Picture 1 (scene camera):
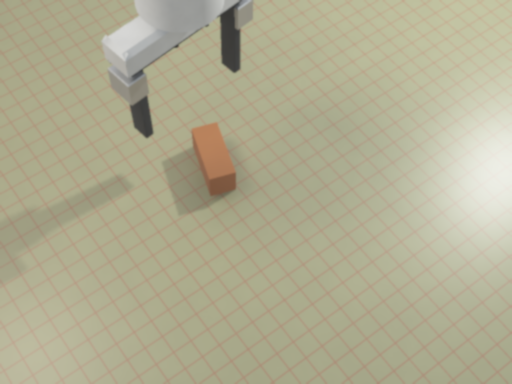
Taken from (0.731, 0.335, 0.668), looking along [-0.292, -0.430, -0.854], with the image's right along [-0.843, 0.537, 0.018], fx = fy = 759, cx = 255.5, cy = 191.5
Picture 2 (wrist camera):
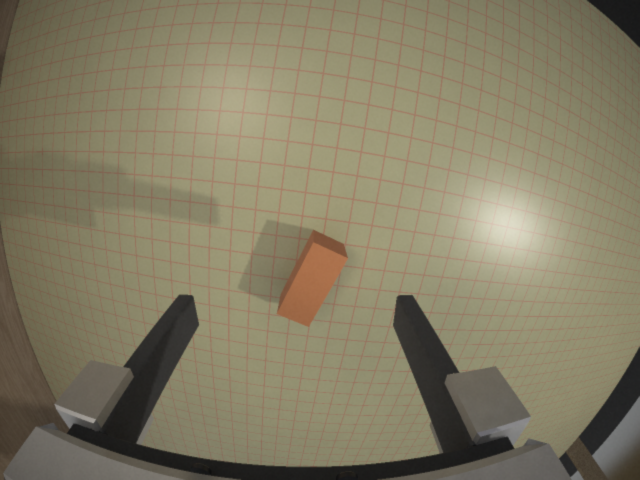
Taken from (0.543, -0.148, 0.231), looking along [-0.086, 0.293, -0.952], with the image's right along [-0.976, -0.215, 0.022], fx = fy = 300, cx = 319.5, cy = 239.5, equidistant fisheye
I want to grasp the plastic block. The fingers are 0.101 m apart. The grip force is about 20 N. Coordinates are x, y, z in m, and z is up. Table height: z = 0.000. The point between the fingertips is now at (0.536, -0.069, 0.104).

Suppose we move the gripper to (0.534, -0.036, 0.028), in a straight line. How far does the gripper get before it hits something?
All the way
